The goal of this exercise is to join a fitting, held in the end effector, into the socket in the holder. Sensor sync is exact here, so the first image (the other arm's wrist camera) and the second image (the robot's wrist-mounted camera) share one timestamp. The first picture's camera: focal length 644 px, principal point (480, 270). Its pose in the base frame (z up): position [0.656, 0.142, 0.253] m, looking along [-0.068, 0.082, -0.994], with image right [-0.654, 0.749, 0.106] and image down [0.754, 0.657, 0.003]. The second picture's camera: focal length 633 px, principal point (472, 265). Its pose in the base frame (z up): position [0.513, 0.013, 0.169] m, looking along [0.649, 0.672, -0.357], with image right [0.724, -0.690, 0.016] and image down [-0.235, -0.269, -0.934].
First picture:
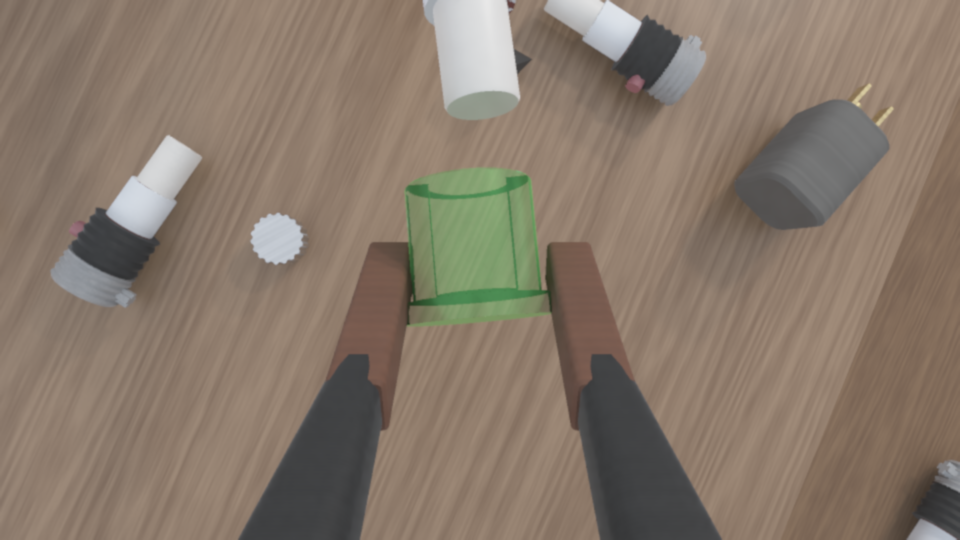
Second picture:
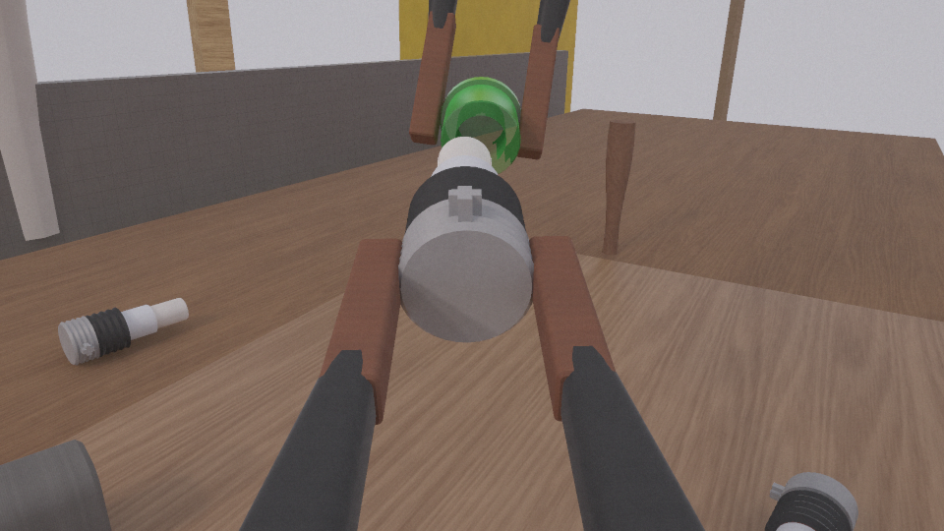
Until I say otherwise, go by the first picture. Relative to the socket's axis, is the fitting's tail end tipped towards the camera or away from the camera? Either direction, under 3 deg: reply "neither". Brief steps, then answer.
Tip at (482, 106)
10 mm back along its center line: (476, 54)
If it were straight, that would be at (478, 54)
The difference has a component of 0.5 px away from the camera
At about 2.41 px/mm, that's 0.5 / 2.41 = 0.2 mm
Its tail end leans asin(0.2 / 10) = 1° that way, so its tip points towards the camera
Final answer: neither

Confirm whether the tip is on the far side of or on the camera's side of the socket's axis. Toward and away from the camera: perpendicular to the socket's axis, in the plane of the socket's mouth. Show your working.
The first picture: tip at (482, 106), socket at (467, 184)
The second picture: tip at (464, 161), socket at (480, 141)
Let g be the gap along the axis, d the offset away from the first picture's camera, and s the offset to the right in the first picture
s ≈ 3.9 mm
In the first picture it looks 14.0 mm out along the axis: 0.97 g - 0.24 d = 14.0
In the second picture it looks 5.3 mm out along the axis: 0.29 g + 0.95 d - 0.11 s = 5.3
Solving: g = 14.8 mm, d = 1.5 mm
Final answer: Far side

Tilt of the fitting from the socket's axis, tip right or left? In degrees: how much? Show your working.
Tip at (482, 106)
10 mm back along its center line: (476, 54)
If it were straight, that would be at (478, 54)
The difference has a component of 2.0 px left
At about 5.4 px/mm, that's 2.0 / 5.4 = 0.4 mm
Its tail end leans asin(0.4 / 10) = 2° that way, so its tip points right
Final answer: Right, 2 deg

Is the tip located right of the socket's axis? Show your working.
Tip at (482, 106), socket at (467, 184)
Gap along the axis ≈ 14.8 mm
Pushed straight in, it lands at (489, 184)
Its miss has a component of 22.0 px right
Scale that way ≈ 5.57 px/mm
Offset = 22.0 / 5.57 = 3.9 mm
Final answer: Yes
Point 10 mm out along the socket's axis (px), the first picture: (463, 130)
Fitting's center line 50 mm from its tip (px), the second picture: (465, 252)
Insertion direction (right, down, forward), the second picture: [0.02, -0.47, 0.88]
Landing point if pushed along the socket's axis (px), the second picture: (466, 144)

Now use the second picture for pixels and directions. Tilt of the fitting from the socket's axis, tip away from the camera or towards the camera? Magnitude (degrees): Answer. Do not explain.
Towards, 1 deg
